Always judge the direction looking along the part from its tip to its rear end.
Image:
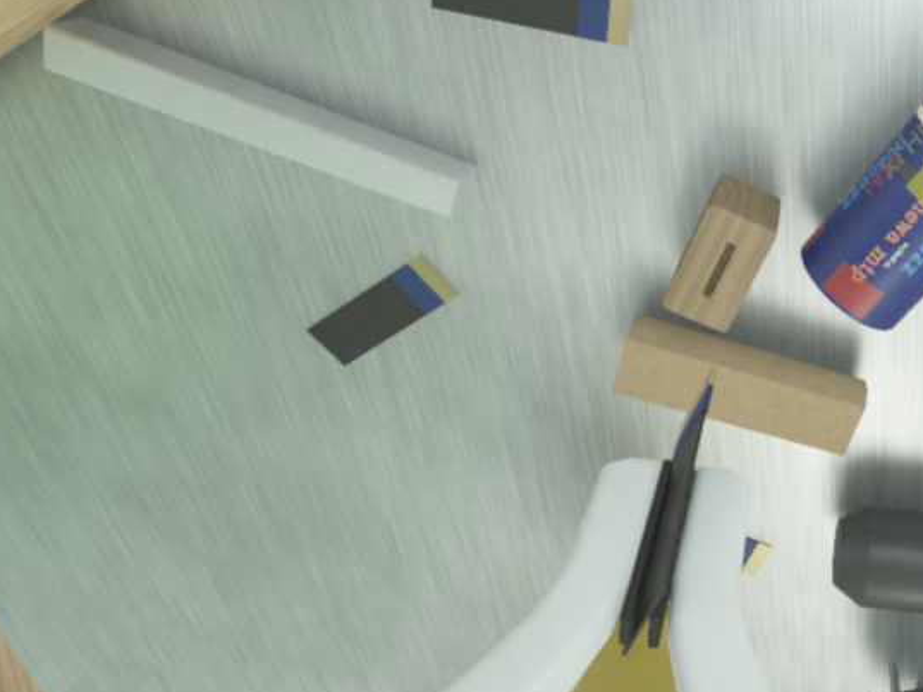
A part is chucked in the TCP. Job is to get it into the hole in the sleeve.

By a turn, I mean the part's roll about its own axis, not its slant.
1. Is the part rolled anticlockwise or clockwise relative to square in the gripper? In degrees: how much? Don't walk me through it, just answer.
19 degrees anticlockwise

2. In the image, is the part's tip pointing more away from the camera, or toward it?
away
